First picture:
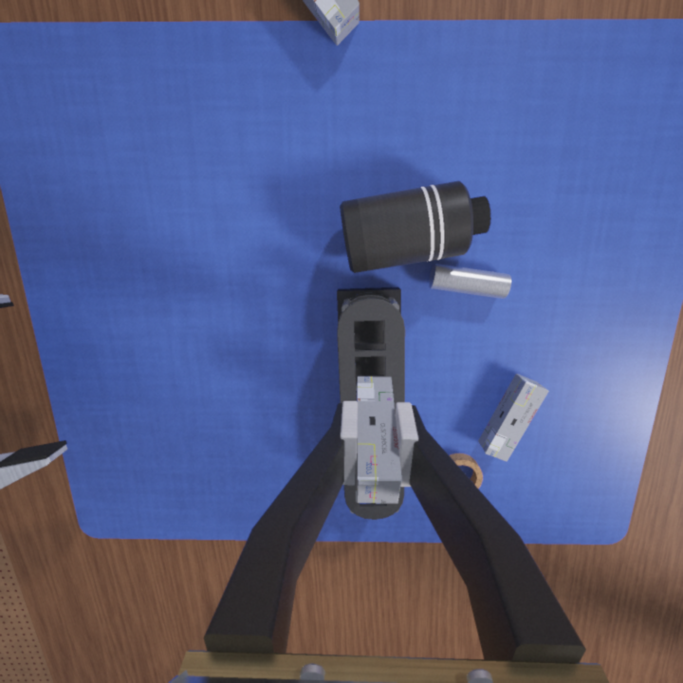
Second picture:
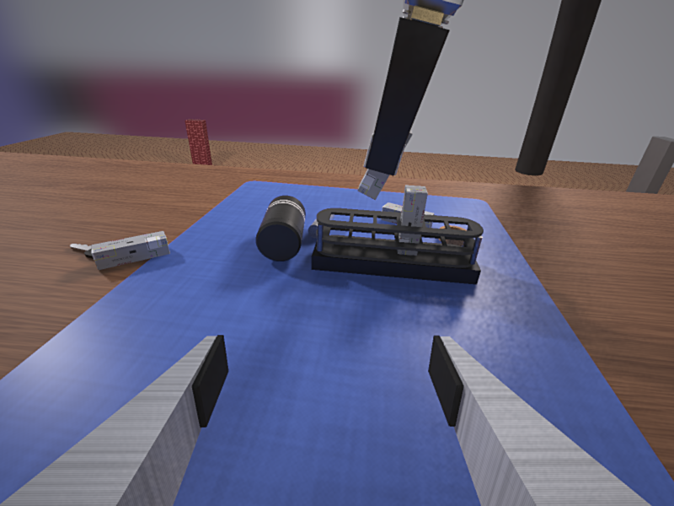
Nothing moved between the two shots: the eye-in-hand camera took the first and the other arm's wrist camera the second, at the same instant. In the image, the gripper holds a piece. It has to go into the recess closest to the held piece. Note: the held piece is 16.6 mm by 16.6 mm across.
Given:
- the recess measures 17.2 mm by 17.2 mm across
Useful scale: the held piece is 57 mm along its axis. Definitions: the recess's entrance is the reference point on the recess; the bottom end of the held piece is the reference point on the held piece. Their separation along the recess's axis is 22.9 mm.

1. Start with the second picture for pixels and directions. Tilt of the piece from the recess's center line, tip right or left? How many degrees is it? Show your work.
Tip at (367, 192)
10 mm back along its center line: (372, 182)
If it were straight, that would be at (368, 180)
The difference has a component of 4.8 px right
At about 1.24 px/mm, that's 4.8 / 1.24 = 3.9 mm
Its back end leans asin(3.9 / 10) = 23° that way, so its tip points left
Answer: Left, 23°

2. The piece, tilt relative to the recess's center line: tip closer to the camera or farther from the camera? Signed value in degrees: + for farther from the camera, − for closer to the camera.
1

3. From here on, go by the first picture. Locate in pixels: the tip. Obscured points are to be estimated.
(373, 388)

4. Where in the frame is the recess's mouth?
(370, 371)

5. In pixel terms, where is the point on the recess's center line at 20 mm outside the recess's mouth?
(371, 383)

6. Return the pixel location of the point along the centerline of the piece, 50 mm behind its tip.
(377, 476)

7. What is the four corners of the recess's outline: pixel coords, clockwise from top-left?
(354, 356), (385, 356), (385, 384), (355, 385)

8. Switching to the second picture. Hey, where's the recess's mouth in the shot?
(363, 218)

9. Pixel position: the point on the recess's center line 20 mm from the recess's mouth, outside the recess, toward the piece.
(365, 196)

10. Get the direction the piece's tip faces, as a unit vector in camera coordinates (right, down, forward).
[-0.42, 0.76, 0.50]

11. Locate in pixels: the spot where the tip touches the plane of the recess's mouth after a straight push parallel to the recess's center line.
(365, 218)

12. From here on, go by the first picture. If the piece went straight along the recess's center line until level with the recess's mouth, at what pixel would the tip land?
(371, 373)
